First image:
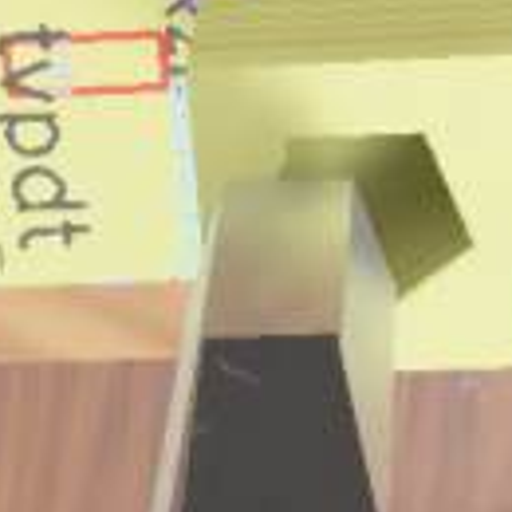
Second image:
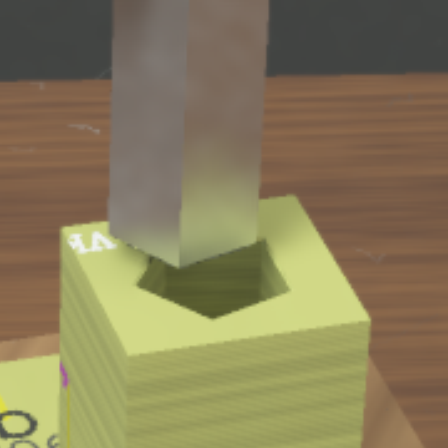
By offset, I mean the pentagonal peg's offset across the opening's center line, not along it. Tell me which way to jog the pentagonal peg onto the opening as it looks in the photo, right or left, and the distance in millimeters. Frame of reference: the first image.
Right, 4.0 millimeters
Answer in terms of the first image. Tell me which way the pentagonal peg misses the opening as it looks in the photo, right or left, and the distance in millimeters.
Left, 4.0 millimeters
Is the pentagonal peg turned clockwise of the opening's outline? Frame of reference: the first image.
Yes.
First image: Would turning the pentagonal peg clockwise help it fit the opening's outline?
No.
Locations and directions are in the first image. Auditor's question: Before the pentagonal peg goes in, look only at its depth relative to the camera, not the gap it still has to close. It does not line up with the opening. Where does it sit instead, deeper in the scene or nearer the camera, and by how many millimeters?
Deeper in the scene, 2.0 mm
